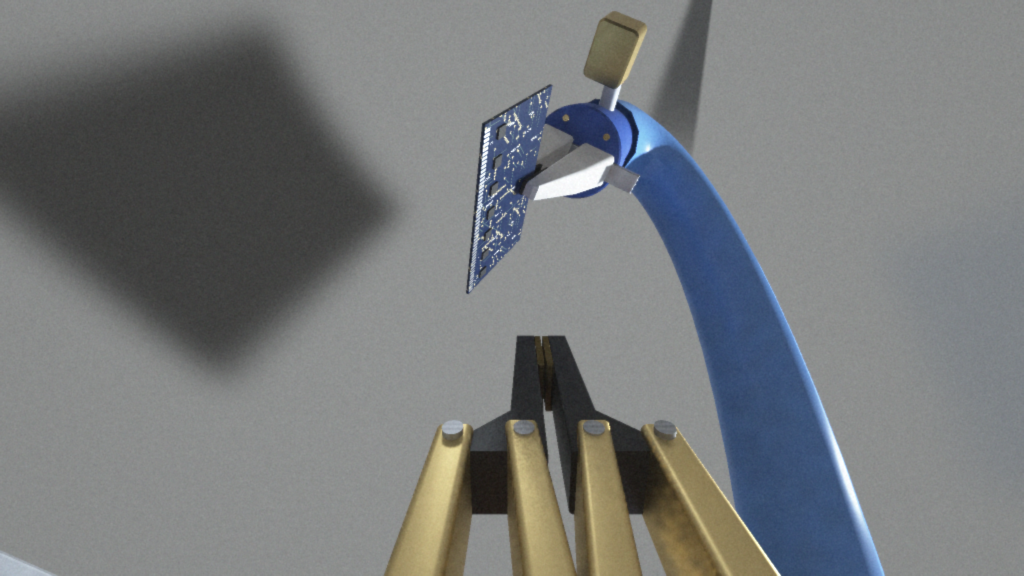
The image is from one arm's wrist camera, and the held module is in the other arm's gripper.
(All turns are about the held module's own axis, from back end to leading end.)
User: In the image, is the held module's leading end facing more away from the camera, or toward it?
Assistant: Toward

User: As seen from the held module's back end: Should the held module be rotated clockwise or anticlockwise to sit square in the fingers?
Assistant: Anticlockwise

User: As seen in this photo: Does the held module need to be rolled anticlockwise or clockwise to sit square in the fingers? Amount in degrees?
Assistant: Clockwise, 5°

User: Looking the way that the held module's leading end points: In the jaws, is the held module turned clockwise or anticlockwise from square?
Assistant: Clockwise
